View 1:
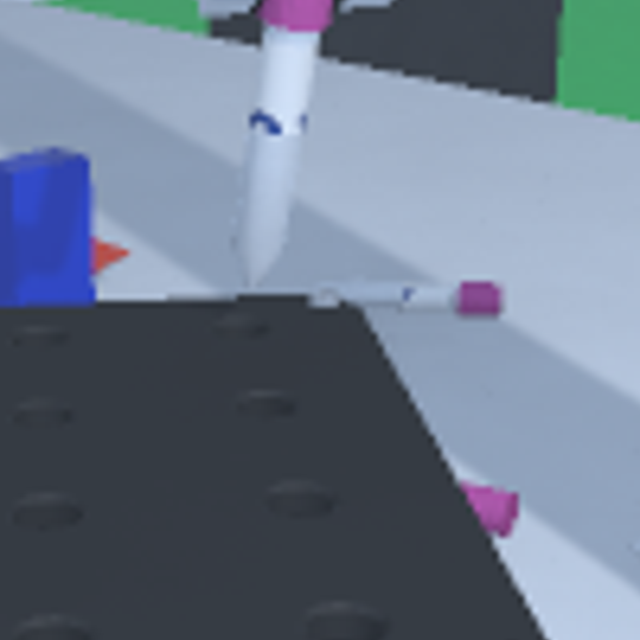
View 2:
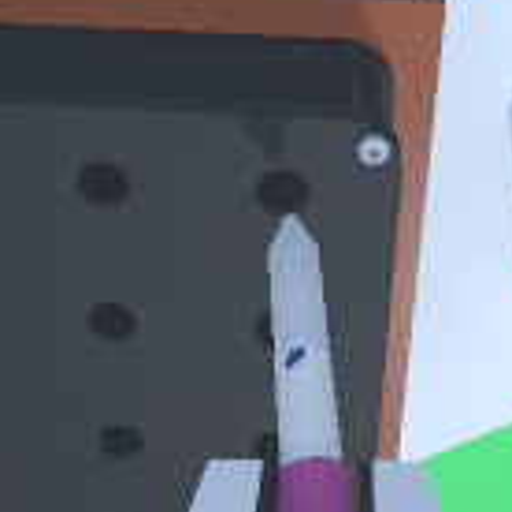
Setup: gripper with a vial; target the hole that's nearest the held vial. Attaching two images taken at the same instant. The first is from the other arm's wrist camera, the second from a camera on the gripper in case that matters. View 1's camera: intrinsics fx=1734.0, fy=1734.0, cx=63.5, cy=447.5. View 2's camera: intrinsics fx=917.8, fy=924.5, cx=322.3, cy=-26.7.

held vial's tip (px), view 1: (250, 287)
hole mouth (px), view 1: (239, 328)
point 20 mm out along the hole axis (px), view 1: (239, 208)
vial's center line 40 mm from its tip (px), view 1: (289, 48)
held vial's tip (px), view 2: (290, 218)
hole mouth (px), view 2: (282, 193)
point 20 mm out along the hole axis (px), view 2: (275, 271)
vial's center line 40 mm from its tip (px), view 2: (309, 445)
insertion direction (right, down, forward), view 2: [0.02, -0.41, 0.91]
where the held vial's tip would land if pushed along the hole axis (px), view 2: (292, 193)
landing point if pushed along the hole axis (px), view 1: (249, 327)

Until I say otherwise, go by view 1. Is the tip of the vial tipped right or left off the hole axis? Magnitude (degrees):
left, 8°

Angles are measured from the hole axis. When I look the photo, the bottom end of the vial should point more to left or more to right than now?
right

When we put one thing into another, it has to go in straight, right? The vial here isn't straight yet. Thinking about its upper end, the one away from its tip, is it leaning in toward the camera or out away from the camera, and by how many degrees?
In toward the camera, 8 degrees.

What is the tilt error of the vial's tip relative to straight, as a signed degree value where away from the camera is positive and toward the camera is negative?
+8°

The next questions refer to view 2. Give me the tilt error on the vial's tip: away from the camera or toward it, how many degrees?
Toward the camera, 9°

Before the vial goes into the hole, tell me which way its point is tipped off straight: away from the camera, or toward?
Toward
